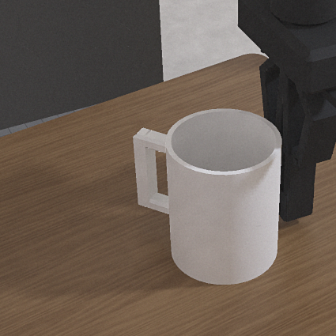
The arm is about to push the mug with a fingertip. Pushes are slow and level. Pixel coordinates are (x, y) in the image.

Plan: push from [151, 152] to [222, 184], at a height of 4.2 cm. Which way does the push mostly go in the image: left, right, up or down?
right

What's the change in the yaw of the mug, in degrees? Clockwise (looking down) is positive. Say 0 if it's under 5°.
23
